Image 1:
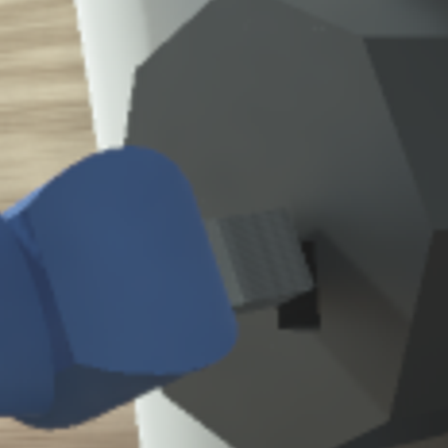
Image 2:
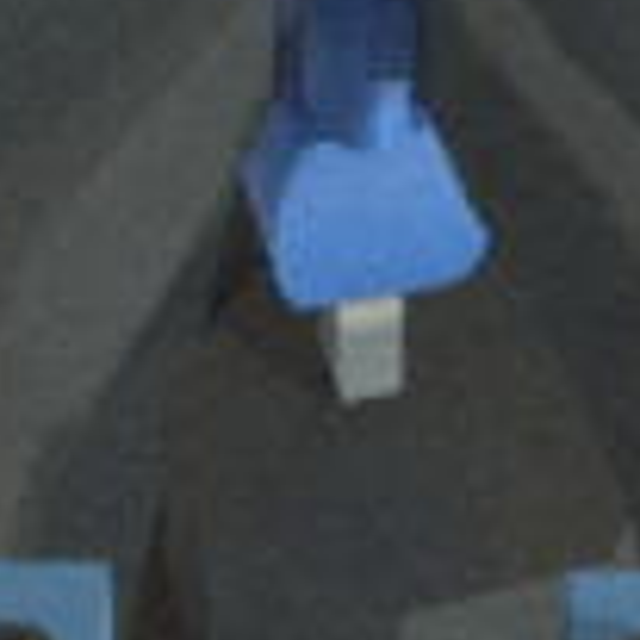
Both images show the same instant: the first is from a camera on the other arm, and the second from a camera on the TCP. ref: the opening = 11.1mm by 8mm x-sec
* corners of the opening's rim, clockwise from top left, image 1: (271,242), (314,242), (320,332), (278,329)
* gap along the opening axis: 0.0015 m
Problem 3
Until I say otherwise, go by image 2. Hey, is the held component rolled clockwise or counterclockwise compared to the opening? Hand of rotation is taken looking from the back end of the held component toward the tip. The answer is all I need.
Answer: counterclockwise
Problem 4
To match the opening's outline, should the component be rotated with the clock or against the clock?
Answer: with
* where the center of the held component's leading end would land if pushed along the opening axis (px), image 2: (360,380)
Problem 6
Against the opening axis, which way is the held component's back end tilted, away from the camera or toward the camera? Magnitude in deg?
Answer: away, 2°
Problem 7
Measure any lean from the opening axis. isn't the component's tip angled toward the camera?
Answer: yes
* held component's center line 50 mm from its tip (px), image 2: (354,14)
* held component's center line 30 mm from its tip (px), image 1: (82,295)
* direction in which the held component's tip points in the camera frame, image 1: [0.71, -0.16, 0.68]
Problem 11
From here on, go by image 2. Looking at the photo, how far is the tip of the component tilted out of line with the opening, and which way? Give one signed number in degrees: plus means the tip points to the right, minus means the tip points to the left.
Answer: 2°
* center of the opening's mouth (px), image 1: (296,286)
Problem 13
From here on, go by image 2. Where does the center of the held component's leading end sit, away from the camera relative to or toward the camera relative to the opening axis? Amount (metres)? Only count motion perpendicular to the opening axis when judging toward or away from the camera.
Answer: toward, 0.0038 m
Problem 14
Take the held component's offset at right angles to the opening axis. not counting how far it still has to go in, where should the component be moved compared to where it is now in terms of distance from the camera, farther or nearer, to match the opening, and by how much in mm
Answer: farther, 3.8 mm
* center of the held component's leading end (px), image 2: (360,370)
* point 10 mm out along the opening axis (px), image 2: (362,295)
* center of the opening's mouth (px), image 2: (361,358)
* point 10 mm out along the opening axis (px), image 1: (232,295)
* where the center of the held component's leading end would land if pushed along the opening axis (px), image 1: (292,255)
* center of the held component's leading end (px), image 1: (283,257)
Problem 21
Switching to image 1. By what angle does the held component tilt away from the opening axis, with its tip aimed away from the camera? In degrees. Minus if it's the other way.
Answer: +2
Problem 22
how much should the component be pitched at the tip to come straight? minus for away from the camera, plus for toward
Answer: +2°
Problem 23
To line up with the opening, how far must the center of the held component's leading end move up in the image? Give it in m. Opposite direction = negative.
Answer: -0.0038
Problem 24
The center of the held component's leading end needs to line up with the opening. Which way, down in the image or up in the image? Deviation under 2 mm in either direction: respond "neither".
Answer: down
